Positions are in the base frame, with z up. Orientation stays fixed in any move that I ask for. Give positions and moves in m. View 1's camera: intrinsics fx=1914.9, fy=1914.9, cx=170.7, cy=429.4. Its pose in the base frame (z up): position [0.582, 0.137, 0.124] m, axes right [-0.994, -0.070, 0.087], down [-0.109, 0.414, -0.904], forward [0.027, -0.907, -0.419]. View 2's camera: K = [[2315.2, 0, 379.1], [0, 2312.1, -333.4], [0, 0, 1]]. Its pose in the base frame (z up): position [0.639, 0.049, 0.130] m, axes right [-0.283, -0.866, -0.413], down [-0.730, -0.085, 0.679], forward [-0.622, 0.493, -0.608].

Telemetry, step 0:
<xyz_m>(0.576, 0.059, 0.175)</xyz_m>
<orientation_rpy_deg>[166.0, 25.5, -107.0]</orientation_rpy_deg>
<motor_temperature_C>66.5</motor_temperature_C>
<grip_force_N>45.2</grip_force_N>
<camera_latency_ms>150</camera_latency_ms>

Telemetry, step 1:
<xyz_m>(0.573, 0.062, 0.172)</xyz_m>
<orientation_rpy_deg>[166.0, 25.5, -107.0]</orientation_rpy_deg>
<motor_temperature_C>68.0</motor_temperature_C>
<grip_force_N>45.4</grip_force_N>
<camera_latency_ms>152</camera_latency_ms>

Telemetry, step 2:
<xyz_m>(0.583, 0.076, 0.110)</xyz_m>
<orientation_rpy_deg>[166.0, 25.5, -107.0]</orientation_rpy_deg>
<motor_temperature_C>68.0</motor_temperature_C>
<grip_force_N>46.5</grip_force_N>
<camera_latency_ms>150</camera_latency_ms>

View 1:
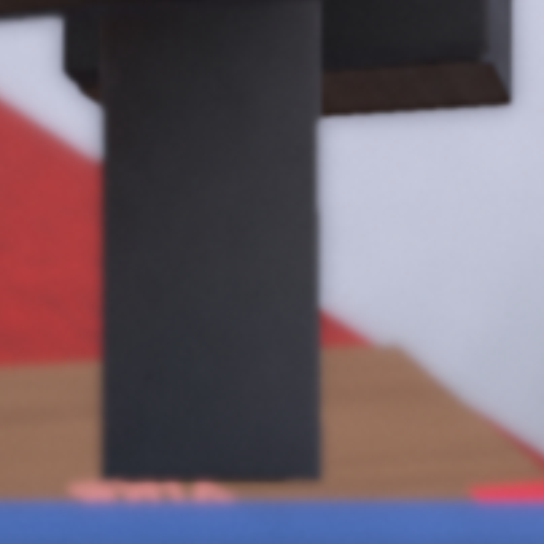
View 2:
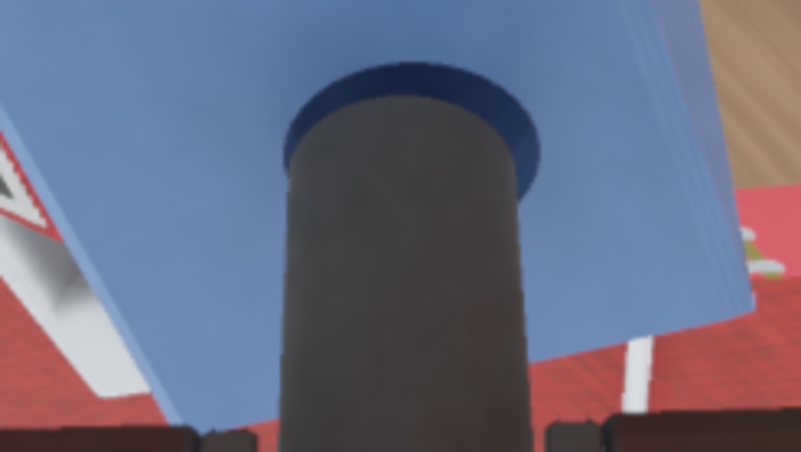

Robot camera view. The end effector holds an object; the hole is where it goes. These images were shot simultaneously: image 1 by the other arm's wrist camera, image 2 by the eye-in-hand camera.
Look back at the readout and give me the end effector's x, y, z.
(0.583, 0.076, 0.110)

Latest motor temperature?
68.0 C
